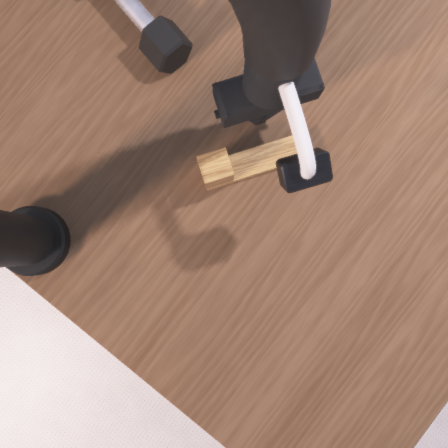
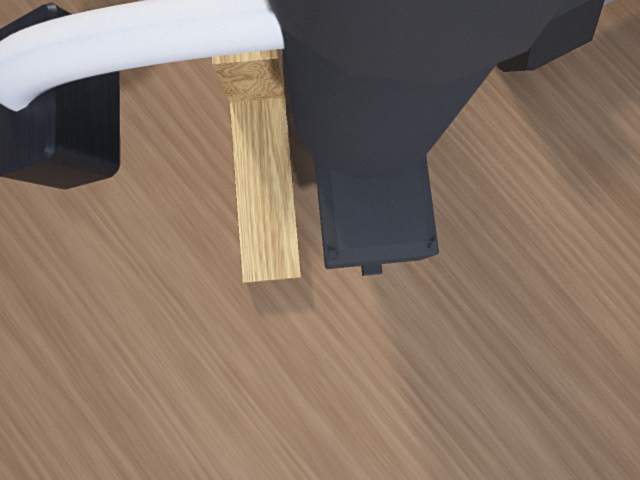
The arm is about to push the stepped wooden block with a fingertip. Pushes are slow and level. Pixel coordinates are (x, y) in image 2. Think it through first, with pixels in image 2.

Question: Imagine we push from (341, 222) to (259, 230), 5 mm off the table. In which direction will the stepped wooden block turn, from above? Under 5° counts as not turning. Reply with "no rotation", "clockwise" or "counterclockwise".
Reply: Center of mass: (256, 110)
Looking along the push, its line passes 71 mm left of the center of mass.
Pushing on the left turns it clockwise.
Answer: clockwise
